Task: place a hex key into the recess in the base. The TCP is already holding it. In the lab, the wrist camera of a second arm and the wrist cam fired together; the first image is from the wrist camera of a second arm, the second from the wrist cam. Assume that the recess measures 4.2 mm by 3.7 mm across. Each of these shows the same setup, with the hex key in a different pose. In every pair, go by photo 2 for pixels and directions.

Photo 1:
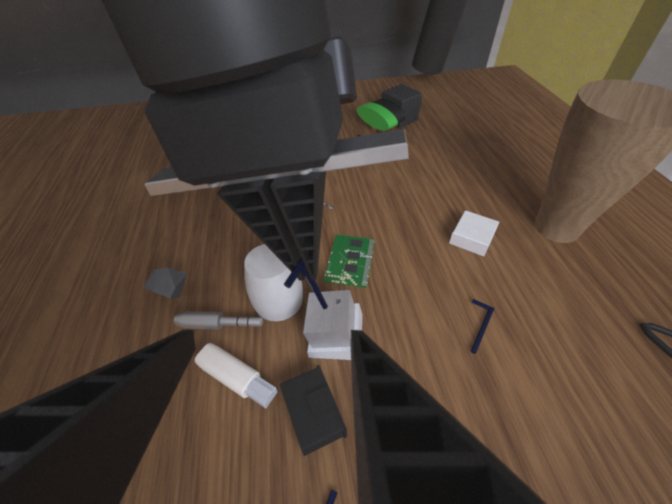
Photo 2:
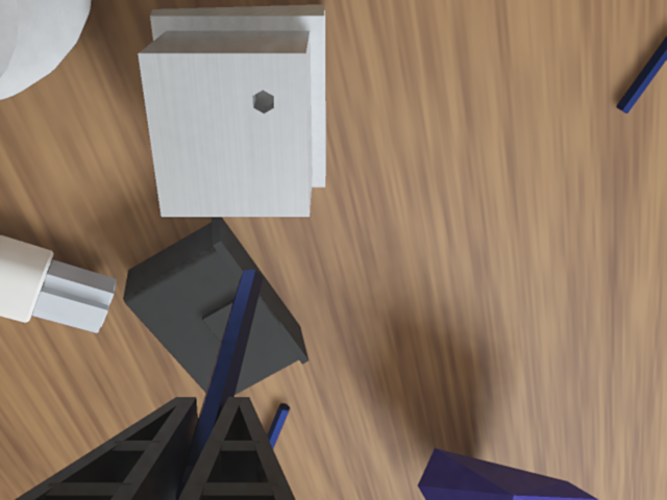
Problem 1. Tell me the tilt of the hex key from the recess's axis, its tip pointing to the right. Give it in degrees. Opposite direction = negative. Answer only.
1.7

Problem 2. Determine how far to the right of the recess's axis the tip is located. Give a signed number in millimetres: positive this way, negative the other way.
5

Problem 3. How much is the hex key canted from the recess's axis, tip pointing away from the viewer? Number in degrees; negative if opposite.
-1.5
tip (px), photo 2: (251, 278)
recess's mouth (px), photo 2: (263, 101)
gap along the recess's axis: 25 mm

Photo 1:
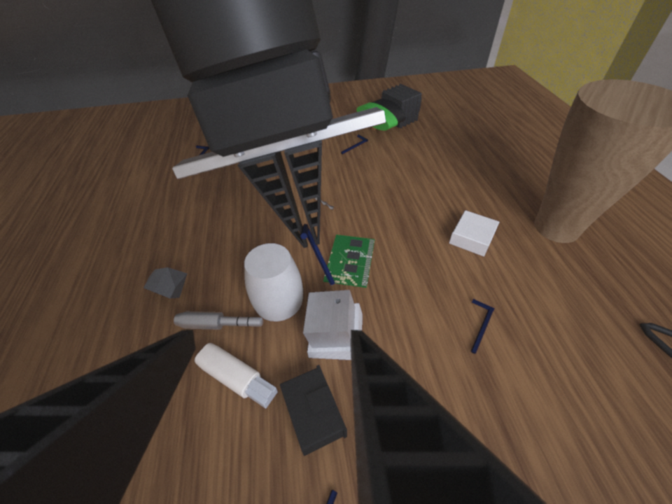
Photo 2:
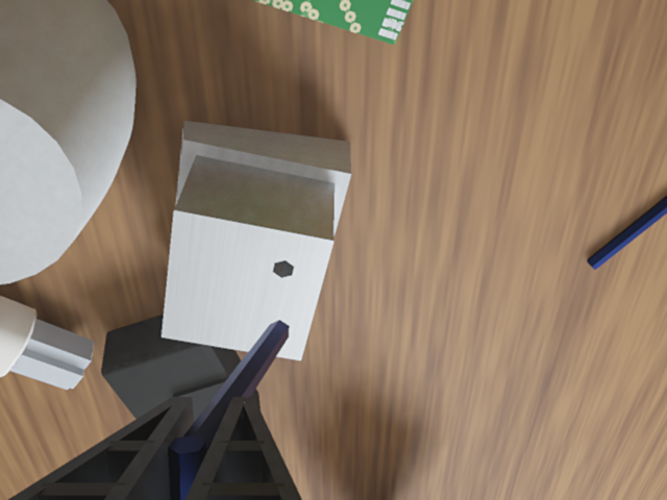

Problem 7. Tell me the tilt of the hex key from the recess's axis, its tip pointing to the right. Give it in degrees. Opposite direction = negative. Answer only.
11.1

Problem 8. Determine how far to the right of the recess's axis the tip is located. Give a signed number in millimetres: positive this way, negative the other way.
1

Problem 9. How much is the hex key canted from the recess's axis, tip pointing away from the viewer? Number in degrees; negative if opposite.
22.1
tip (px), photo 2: (279, 329)
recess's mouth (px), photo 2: (283, 269)
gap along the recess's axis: 17 mm

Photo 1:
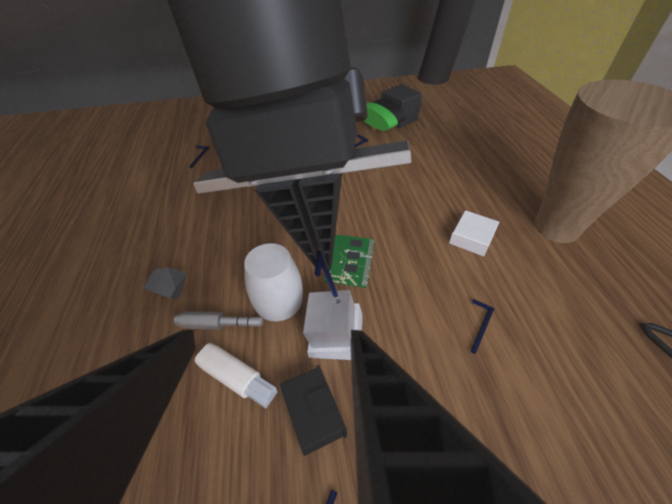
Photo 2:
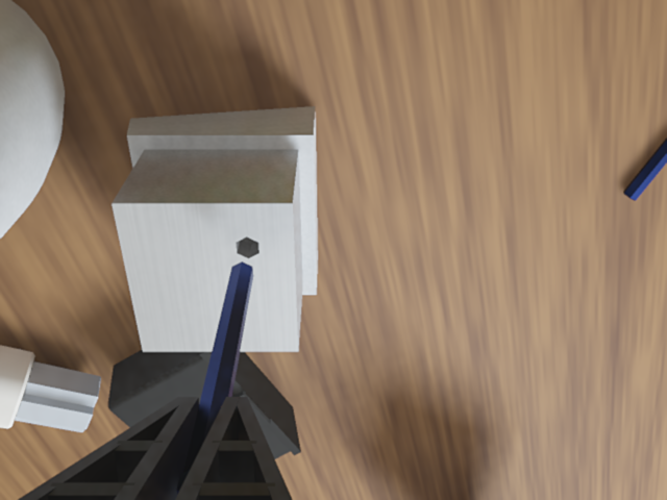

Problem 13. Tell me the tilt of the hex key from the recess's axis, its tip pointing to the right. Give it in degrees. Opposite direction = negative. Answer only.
0.0

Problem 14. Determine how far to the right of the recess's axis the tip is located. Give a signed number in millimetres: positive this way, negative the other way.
0

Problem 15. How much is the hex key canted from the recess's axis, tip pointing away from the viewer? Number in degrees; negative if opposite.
0.0
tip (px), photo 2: (242, 270)
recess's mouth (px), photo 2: (247, 247)
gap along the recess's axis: 6 mm
